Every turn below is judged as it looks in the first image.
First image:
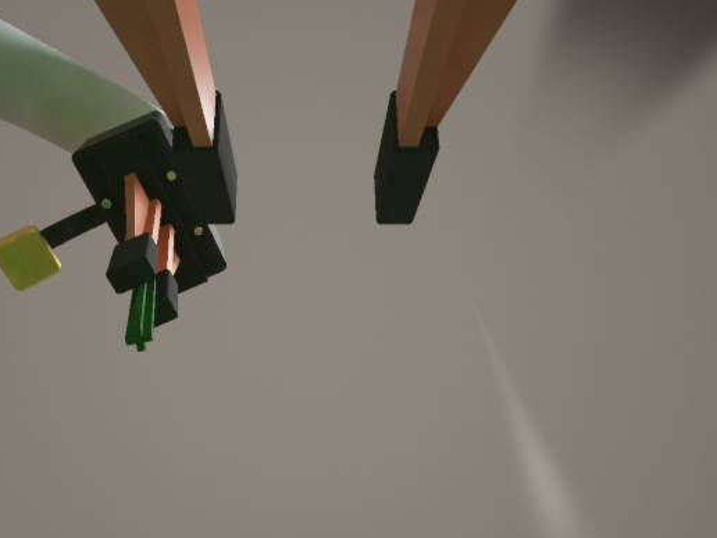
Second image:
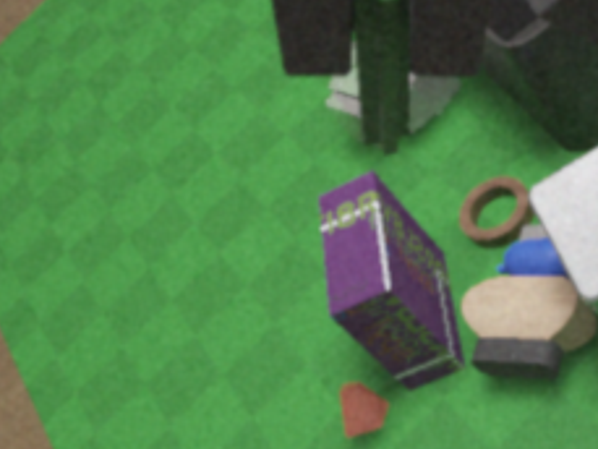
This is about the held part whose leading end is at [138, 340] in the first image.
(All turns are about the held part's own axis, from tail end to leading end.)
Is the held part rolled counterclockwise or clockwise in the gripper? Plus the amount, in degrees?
16 deg clockwise
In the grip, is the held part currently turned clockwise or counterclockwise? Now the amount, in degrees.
16 deg clockwise
